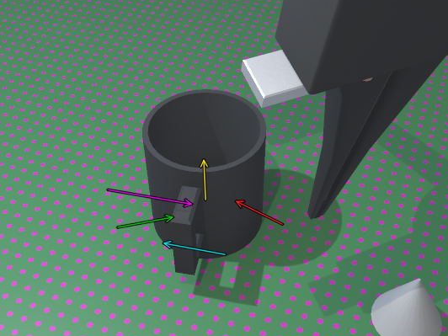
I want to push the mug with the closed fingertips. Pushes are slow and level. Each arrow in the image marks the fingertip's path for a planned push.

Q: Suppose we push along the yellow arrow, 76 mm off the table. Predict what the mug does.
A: It slides along with almost no turn.
